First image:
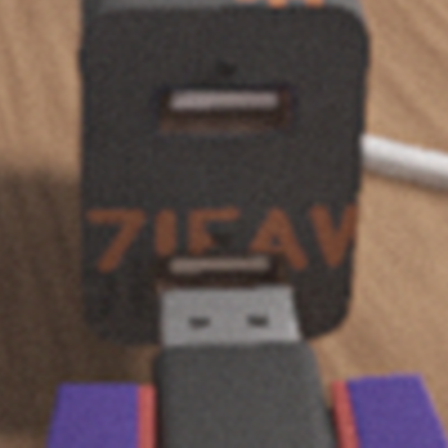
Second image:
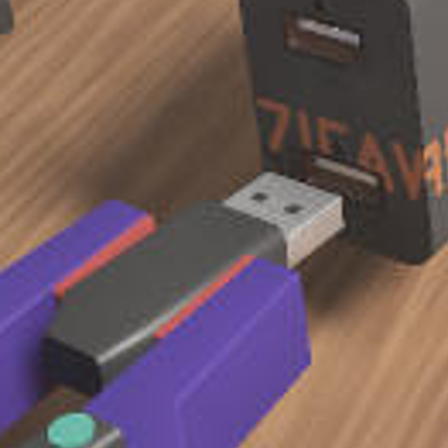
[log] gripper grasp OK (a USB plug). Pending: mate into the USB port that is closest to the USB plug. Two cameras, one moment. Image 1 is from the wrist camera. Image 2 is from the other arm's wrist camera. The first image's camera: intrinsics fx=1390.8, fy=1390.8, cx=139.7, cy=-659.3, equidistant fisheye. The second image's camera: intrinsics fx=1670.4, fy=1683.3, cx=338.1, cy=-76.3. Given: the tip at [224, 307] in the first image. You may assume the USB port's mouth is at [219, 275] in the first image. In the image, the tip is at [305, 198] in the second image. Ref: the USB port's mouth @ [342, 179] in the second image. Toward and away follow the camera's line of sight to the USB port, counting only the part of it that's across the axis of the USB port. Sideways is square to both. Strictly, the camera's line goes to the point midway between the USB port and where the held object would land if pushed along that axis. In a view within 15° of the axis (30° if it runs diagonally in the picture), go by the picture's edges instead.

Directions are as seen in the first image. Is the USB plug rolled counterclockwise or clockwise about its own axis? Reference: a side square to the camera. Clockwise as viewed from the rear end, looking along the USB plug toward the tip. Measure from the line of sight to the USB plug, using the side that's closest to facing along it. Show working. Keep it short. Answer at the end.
Across its tip, its midline runs from [161, 309] to [287, 305]
Square to the camera, that would run from [161, 314] to [287, 300]
So it's rolled about 6° clockwise
Final answer: clockwise
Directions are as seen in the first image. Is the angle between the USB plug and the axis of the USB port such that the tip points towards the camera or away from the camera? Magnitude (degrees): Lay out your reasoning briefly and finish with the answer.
If it were straight, the USB plug would be seen about 40° from end-on
It's seen about 35° from end-on
Its rear end leans 40 - 35 = 5° towards the camera, so its tip points away from the camera
Final answer: away, 5 degrees
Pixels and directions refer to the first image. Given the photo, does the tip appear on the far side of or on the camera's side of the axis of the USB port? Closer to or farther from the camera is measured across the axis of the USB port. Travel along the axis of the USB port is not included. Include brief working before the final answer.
The first image: tip at [224, 307], USB port at [219, 275]
The second image: tip at [305, 198], USB port at [342, 179]
Let g be the gap along the axis, d the offset away from the first image's camera, and s the offset to the right in the first image
s ≈ 0.2 mm
In the first image it looks 3.3 mm out along the axis: 0.62 g + 0.78 d = 3.3
In the second image it looks -1.2 mm across the axis (down is positive): 0.76 d + 0.66 s = -1.2
Solving: g = 7.5 mm, d = -1.8 mm
Final answer: camera's side
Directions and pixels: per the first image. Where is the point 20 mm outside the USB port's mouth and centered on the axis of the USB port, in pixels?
[230, 403]
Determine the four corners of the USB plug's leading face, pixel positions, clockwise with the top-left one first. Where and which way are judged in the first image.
[161, 291], [288, 287], [286, 323], [161, 326]
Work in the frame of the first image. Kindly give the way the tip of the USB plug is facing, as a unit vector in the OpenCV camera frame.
[-0.01, 0.09, 1.00]
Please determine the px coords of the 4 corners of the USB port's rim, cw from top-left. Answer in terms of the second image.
[303, 151], [378, 177], [382, 208], [307, 181]
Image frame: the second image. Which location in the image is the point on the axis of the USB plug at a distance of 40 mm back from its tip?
[80, 362]
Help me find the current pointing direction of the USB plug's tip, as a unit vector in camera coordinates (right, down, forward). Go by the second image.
[0.60, -0.32, 0.73]
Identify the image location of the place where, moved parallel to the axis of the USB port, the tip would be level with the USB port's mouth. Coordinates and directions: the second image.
[341, 168]
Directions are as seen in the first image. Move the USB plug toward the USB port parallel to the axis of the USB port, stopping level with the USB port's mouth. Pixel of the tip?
[220, 262]
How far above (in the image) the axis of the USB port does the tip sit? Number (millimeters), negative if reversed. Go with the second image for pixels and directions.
+1.2
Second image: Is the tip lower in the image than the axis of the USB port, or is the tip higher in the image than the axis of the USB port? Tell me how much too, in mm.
higher, 1.2 mm
